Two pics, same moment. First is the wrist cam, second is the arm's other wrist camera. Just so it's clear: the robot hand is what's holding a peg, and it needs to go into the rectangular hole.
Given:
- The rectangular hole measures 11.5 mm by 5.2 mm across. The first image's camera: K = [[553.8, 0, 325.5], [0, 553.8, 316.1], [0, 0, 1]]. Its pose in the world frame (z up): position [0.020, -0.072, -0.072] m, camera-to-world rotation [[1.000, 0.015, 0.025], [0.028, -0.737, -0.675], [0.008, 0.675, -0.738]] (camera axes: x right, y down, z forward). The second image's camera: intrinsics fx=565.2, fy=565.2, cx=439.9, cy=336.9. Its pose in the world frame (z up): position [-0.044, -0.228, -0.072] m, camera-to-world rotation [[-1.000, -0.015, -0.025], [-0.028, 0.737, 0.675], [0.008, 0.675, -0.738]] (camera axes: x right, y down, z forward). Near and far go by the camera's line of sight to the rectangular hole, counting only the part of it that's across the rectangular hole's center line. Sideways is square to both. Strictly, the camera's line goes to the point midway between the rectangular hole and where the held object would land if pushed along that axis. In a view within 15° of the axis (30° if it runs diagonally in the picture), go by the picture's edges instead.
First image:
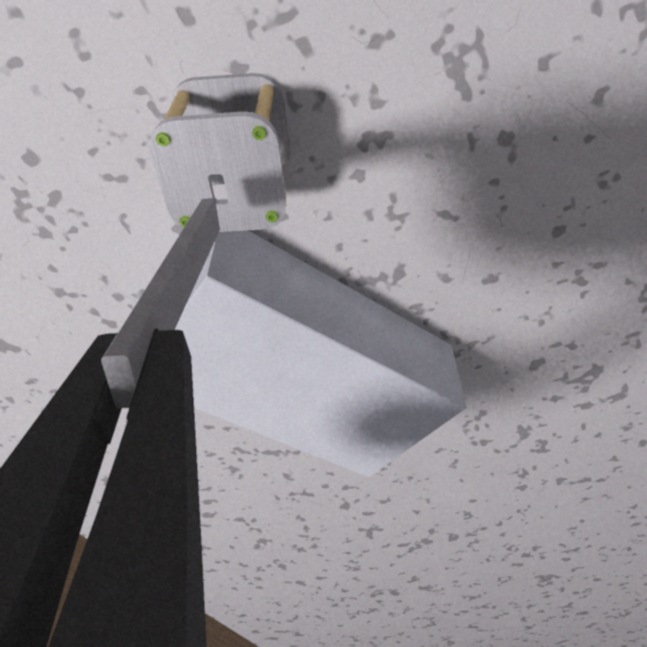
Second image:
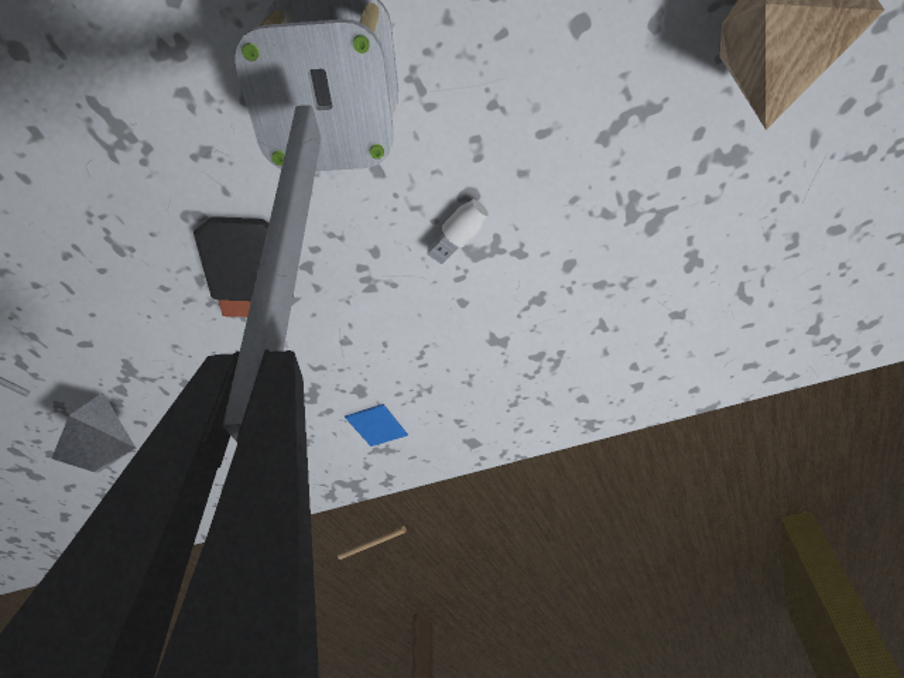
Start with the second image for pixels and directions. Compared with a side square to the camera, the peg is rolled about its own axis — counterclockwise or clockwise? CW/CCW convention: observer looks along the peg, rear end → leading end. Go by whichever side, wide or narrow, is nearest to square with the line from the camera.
Counterclockwise
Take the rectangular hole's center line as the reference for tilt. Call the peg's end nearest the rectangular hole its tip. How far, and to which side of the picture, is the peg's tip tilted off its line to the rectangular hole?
7° to the left
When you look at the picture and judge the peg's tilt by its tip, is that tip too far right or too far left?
The tip is too far left.
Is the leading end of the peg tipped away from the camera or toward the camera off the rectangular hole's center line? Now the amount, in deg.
Toward, 12°
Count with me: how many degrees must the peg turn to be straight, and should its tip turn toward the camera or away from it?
12 degrees, away from the camera.
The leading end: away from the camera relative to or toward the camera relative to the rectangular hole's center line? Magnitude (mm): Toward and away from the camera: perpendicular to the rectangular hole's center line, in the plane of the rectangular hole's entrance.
Away, 2 mm
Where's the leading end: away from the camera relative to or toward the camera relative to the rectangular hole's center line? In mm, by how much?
Away, 2 mm
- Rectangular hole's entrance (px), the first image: (218, 189)
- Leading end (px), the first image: (210, 215)
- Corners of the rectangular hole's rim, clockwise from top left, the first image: (207, 174), (222, 173), (228, 203), (214, 204)
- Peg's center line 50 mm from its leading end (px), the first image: (174, 283)
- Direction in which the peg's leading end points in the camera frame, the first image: [-0.01, -0.48, 0.88]
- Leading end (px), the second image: (308, 123)
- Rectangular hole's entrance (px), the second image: (320, 90)
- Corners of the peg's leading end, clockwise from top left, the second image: (294, 105), (312, 104), (322, 140), (305, 141)
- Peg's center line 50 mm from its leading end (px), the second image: (279, 266)
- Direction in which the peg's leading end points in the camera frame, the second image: [0.00, -0.83, 0.55]
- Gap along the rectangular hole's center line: 19 mm
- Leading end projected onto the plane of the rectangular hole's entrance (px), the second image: (319, 97)
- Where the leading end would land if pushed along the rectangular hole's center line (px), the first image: (218, 184)
